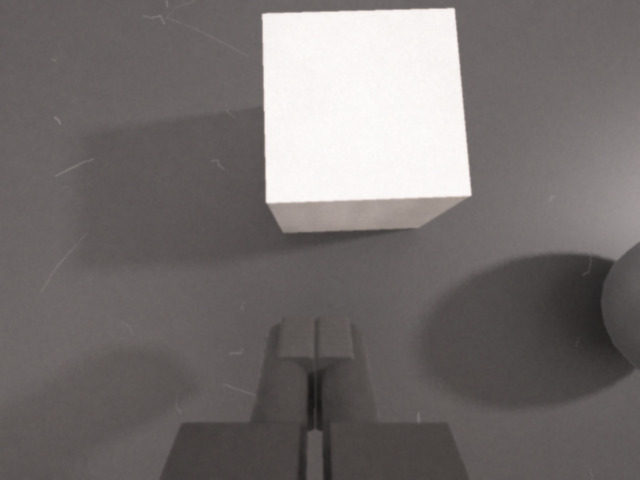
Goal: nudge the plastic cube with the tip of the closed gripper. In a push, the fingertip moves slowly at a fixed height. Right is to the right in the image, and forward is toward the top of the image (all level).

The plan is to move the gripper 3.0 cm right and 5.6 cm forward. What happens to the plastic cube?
It slides, and turns counterclockwise by about 15° (seen from above).

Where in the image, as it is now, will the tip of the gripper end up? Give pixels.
(403, 181)

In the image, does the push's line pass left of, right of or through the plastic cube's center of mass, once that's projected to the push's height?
Right of it
